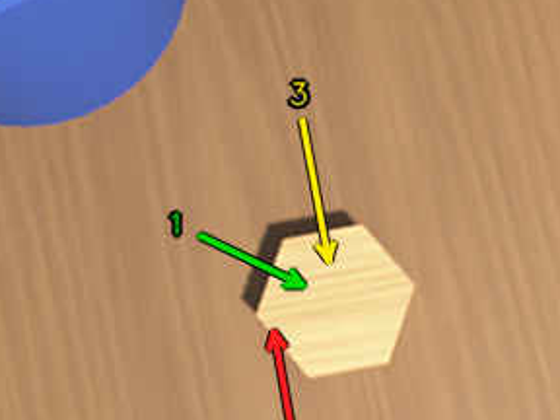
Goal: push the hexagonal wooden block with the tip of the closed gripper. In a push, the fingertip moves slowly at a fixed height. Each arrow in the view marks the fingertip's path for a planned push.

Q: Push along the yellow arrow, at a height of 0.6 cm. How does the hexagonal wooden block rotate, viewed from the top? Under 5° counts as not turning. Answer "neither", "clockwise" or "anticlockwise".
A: neither
